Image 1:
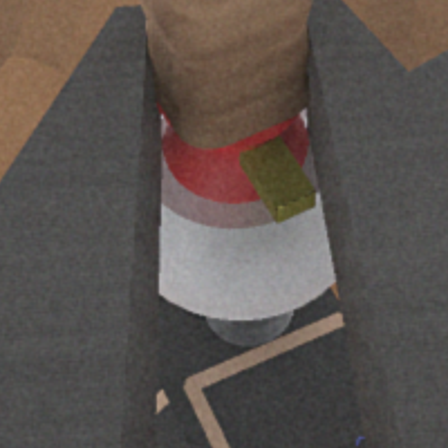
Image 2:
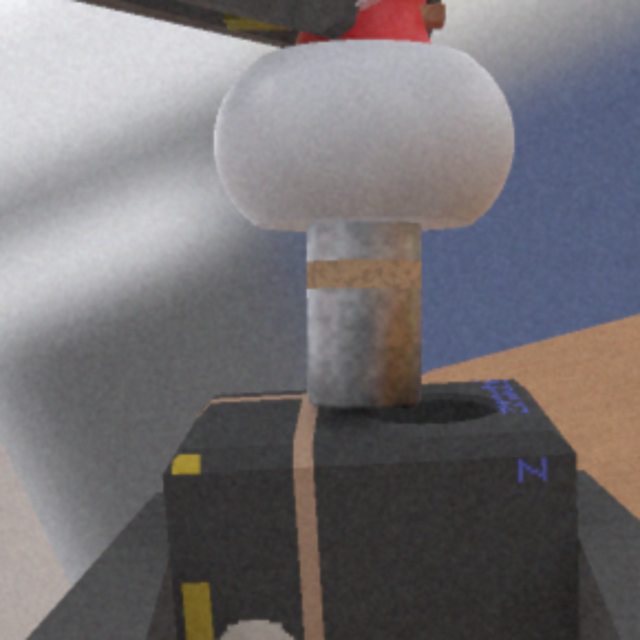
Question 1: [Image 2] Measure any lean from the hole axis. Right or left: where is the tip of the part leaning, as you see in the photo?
left
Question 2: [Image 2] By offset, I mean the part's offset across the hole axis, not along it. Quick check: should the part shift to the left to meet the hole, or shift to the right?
It should shift to the right.
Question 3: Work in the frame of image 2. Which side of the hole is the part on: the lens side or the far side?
the lens side
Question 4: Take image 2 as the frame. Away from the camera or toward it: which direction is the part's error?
Toward the camera.
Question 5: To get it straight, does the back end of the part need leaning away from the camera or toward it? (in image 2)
Toward the camera
